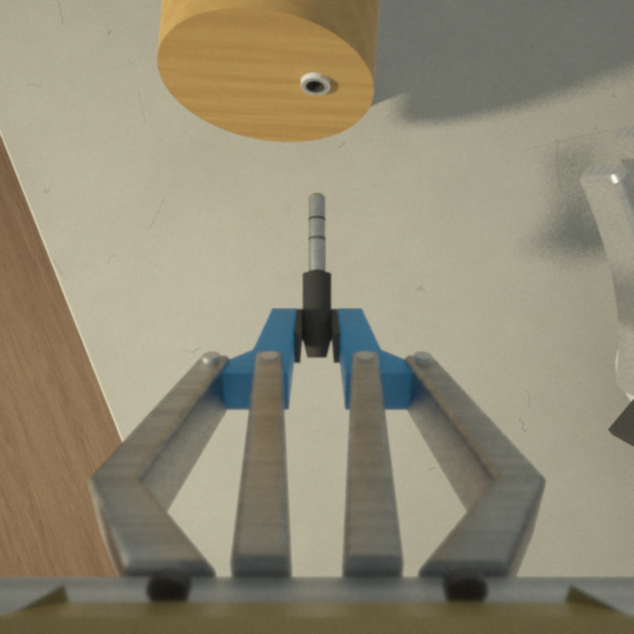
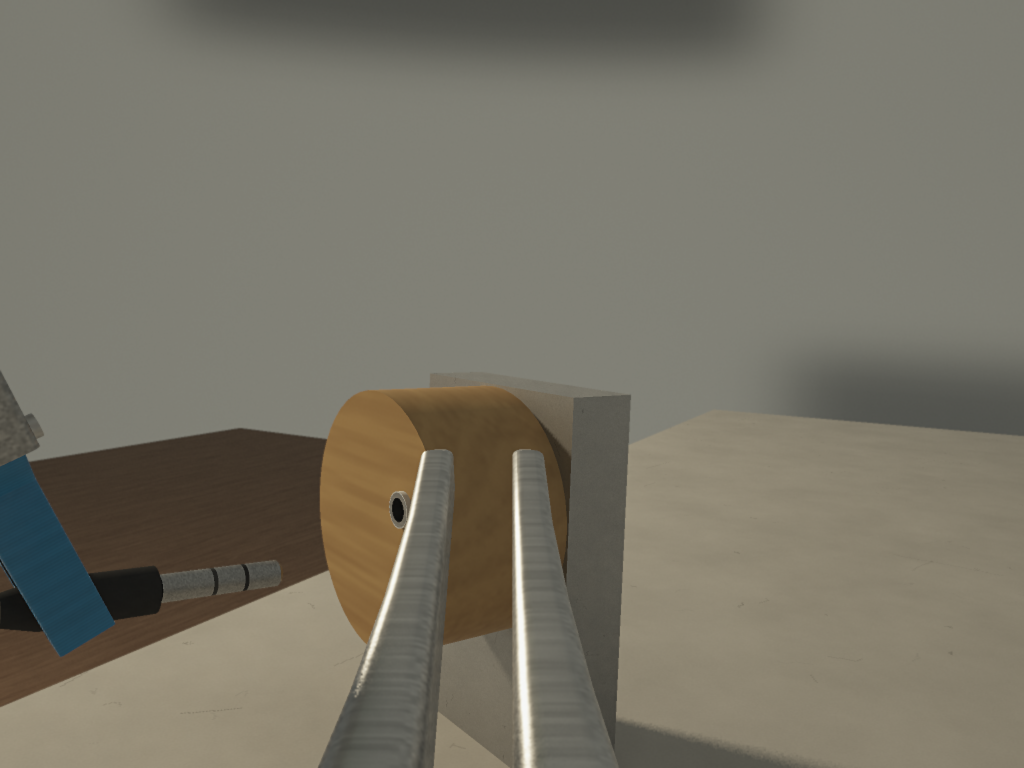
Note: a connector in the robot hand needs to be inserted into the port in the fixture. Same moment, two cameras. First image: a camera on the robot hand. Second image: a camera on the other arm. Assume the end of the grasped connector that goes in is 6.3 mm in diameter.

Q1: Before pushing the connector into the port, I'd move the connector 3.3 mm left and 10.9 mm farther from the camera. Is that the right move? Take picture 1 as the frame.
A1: No. That move goes the wrong way. Tilt the connector's rear end 4° left and 3° farther from the camera, pivoting on its tip. Shift the connector 3.3 mm left and 10.9 mm closer to the camera. Then slide it straight in.
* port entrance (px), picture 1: (315, 86)
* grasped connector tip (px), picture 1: (316, 195)
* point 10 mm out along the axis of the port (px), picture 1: (313, 114)
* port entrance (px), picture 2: (398, 510)
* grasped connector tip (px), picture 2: (279, 572)
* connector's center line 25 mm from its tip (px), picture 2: (176, 586)
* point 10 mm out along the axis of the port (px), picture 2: (364, 514)
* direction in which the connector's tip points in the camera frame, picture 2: [0.76, 0.02, 0.65]
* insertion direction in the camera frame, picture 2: [0.81, -0.03, 0.59]
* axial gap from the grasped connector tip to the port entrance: 34.8 mm
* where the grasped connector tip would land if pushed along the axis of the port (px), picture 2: (402, 551)
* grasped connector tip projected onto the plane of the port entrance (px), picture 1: (323, 104)

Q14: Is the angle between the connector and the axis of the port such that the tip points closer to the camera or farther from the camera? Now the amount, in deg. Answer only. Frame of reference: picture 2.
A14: 5° farther

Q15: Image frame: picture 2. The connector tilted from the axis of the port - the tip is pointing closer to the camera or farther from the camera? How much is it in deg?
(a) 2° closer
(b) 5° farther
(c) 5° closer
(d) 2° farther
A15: b
